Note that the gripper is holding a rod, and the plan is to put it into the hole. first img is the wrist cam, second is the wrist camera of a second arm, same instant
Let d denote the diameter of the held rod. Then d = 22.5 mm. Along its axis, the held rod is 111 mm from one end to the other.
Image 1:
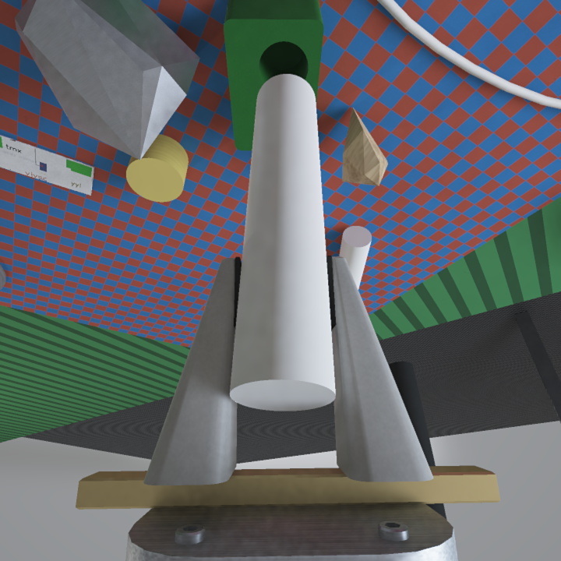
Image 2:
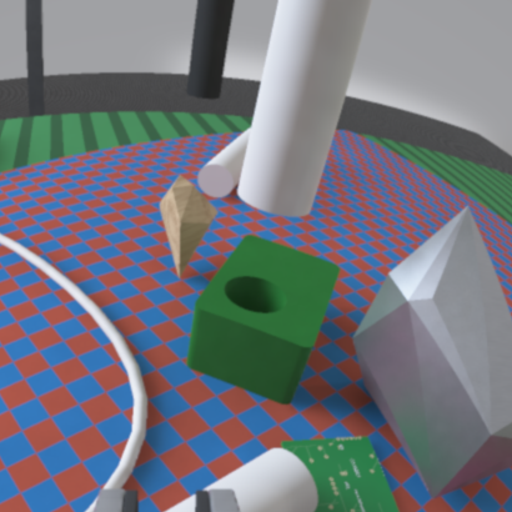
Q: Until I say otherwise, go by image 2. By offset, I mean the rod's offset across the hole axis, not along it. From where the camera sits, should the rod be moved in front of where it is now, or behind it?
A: behind
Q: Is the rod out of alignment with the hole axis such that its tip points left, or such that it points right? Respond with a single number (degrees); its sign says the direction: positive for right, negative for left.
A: -1.9
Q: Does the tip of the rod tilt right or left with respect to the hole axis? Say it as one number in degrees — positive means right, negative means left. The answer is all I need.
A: -1.9
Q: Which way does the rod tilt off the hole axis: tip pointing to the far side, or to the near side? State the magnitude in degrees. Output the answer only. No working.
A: 0.9 degrees to the near side
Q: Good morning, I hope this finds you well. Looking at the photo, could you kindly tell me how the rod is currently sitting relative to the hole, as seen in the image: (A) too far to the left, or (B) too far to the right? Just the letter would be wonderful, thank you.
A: A
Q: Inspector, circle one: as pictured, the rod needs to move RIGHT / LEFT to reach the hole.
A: Right
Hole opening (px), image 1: (283, 68)
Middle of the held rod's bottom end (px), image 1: (286, 104)
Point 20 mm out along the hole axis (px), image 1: (284, 91)
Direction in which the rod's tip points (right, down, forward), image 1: [0.02, -0.83, 0.56]
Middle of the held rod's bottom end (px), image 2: (274, 199)
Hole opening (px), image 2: (255, 293)
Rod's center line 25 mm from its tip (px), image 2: (294, 124)
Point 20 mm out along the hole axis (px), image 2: (267, 246)
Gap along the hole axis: 39.9 mm
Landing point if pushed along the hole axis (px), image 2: (250, 301)
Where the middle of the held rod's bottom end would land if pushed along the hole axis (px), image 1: (284, 55)
